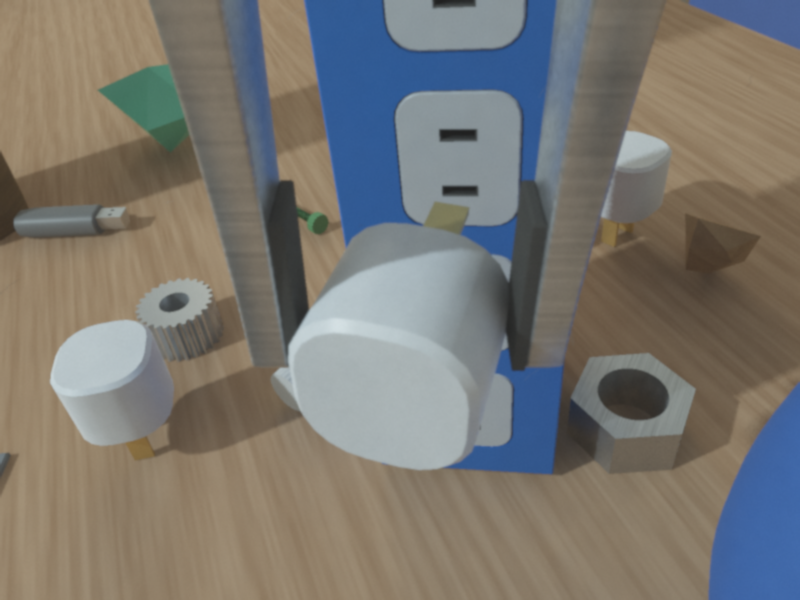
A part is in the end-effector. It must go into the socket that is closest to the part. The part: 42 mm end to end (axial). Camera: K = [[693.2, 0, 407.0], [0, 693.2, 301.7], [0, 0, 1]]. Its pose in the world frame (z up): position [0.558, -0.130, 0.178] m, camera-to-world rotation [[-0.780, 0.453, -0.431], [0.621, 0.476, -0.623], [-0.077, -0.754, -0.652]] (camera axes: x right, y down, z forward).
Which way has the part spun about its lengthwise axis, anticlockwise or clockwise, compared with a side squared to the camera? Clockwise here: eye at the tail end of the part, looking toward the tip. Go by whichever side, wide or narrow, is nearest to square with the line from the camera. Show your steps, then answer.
Across its tip, its midline runs from x=434, y=232 to x=467, y=238
Square to the camera, that would run from x=435, y=228 to x=466, y=241
So it's rolled about 16° anticlockwise
So: anticlockwise
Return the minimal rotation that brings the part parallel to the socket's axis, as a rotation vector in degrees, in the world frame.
[0, 0, 9]
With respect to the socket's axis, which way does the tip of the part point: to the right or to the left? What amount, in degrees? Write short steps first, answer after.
Tip at x=450, y=235
30 mm back along its center line: x=403, y=349
If it were straight, that would be at x=435, y=351
The difference has a component of 31.9 px to the left
At about 6.58 px/mm, that's 31.9 / 6.58 = 4.8 mm
Its tail end leans asin(4.8 / 30) = 9° that way, so its tip points to the right
So: right, 9°
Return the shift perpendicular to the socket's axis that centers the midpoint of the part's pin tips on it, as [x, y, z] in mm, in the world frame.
[-0.1, 0.1, 3.1]
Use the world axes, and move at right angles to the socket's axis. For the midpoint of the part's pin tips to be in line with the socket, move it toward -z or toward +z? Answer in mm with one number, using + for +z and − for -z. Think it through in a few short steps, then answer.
Move to the right ≈ -0.3 mm, along [-0.69, 0.71, -0.15]
Move away from the viewer ≈ -3.1 mm, along [0.10, -0.11, -0.99]
z: -0.3 × -0.15 + -3.1 × -0.99 = 3.1 mm
So: 3.1
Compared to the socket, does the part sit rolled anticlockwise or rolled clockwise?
clockwise
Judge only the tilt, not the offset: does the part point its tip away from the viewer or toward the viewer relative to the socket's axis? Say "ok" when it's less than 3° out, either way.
ok
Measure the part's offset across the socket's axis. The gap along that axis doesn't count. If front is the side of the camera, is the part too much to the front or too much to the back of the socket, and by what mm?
Too much to the back, 3.1 mm.
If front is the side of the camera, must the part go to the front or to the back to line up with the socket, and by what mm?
To the front, 3.1 mm.
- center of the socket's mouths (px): x=459, y=164
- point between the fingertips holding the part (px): x=407, y=346
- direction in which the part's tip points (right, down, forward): [0.29, -0.65, 0.70]
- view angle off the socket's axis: 30°
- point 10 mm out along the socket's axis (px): x=455, y=190
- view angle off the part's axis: 39°
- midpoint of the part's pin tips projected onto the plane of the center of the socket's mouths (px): x=458, y=177
